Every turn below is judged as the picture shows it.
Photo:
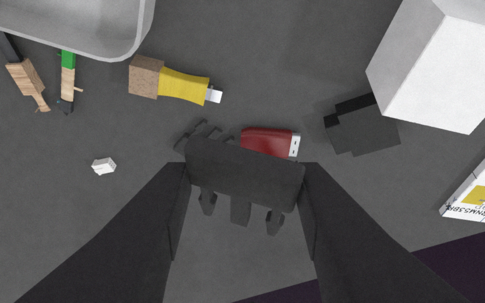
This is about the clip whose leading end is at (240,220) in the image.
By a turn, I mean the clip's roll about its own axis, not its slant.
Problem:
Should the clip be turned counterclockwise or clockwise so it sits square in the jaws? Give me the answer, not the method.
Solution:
Counterclockwise
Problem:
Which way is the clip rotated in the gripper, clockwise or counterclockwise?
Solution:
Clockwise
